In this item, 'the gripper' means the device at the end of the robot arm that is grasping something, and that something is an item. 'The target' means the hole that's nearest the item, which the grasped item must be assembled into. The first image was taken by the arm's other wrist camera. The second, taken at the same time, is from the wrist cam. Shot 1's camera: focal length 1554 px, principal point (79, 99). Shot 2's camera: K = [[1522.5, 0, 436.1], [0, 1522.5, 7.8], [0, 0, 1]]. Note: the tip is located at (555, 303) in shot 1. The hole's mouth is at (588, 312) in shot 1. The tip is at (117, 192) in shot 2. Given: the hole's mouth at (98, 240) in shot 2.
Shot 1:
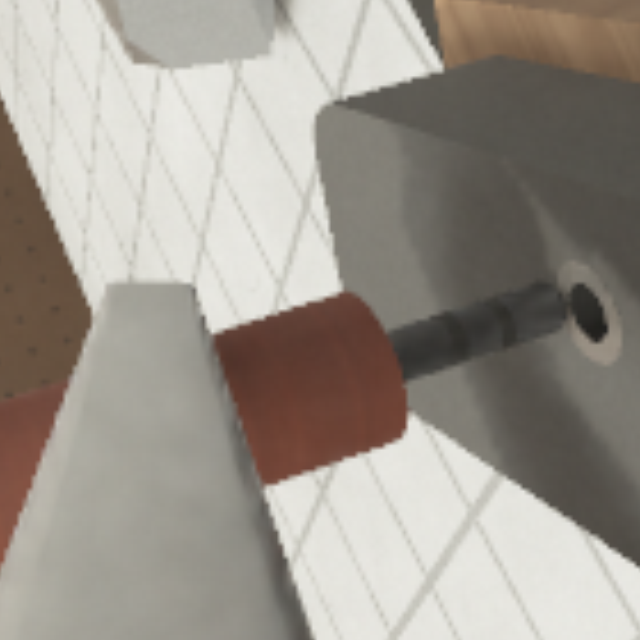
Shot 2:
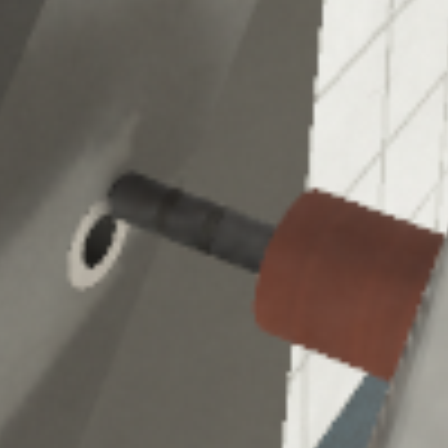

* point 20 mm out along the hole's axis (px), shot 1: (308, 407)
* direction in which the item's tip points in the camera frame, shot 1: [0.94, -0.26, 0.24]
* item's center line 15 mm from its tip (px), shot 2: (306, 265)
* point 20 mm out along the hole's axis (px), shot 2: (353, 342)
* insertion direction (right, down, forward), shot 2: [-0.90, -0.28, 0.33]
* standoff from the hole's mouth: 0.2 mm
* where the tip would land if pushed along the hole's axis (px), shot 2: (116, 191)
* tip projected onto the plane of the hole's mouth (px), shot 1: (557, 303)

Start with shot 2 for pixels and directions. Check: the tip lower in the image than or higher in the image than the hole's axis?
higher

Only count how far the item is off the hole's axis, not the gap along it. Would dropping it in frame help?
Yes

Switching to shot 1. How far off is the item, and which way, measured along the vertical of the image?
1.2 mm toward the top

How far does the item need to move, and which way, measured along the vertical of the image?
1.2 mm toward the bottom
